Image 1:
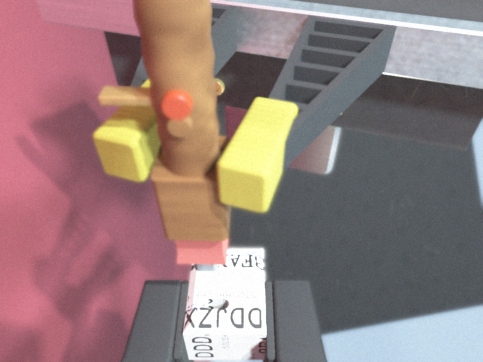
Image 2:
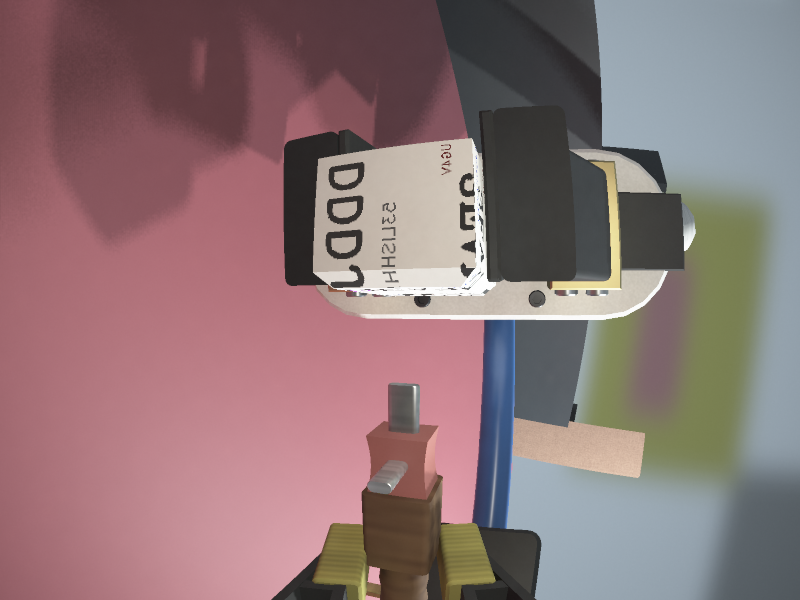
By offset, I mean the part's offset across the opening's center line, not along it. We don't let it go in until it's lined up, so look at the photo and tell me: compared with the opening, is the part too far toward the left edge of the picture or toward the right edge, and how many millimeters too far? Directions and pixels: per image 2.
Toward the left edge, 2 mm
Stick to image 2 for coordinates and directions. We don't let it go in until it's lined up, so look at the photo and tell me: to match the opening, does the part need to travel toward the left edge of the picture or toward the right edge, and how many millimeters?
Toward the right edge, 2 mm
